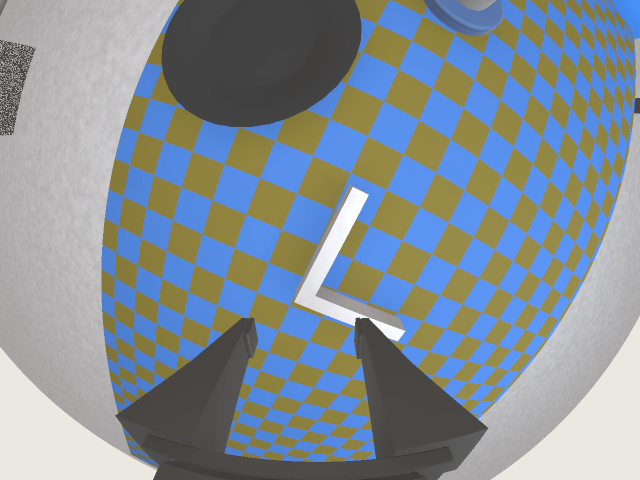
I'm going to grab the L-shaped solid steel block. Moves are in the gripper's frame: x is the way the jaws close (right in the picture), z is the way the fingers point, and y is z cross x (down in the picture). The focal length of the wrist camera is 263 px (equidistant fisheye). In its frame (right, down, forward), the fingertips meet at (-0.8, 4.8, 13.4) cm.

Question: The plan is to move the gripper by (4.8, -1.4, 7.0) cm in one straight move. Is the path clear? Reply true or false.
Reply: true

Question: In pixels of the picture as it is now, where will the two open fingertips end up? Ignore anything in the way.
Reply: (337, 257) and (405, 256)

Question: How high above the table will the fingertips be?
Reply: 4.5 cm
